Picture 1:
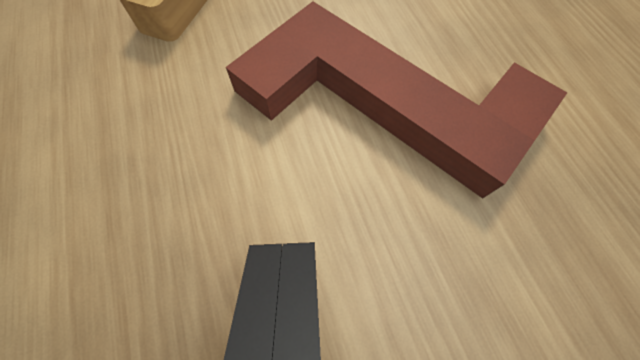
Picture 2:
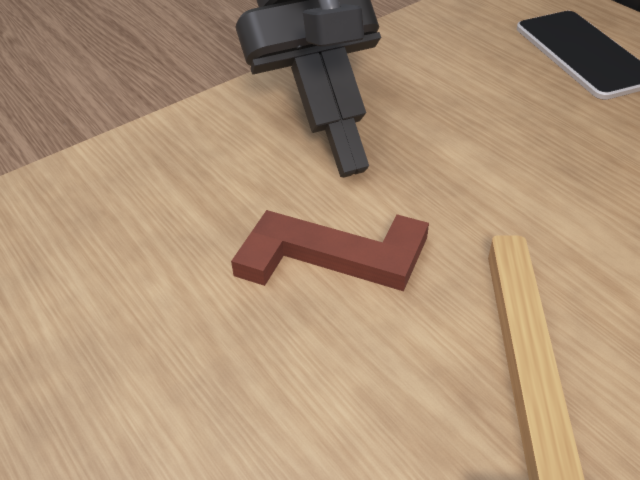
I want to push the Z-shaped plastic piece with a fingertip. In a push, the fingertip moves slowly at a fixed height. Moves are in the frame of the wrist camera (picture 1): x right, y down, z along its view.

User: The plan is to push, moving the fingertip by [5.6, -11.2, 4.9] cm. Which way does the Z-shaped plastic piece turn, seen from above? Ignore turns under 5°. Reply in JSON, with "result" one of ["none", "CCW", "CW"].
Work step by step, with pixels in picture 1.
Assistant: The push goes from [284, 255] to [401, 18].
In picture 1, it goes mostly up.
The center of mass is at [391, 91].
The push's line passes left of the center of mass.
Pushing up, left of the center of mass, turns it clockwise.
Answer: {"result": "CW"}
